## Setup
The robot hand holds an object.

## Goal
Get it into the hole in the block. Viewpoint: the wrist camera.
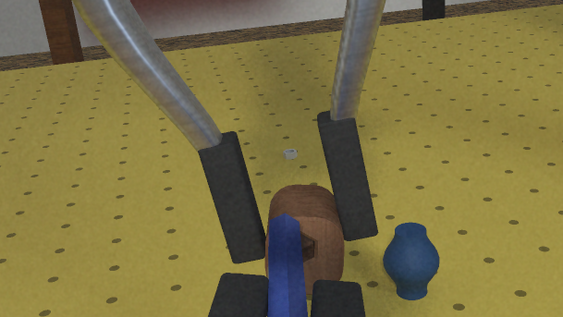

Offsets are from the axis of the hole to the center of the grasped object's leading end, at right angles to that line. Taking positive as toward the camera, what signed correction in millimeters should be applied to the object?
-8 mm
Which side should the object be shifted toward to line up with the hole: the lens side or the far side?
the far side
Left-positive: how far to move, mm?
-4 mm
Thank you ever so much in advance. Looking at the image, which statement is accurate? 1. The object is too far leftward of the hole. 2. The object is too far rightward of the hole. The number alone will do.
1
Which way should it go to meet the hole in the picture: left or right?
Right
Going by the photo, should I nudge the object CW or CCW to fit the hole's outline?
Nudge it 3° CCW.
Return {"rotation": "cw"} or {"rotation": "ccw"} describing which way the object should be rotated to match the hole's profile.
{"rotation": "ccw"}
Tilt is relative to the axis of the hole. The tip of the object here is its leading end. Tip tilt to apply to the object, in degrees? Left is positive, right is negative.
-2°
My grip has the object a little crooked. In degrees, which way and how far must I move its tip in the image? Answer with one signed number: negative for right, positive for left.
-2°
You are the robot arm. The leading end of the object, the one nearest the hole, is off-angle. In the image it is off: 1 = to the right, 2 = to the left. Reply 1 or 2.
2
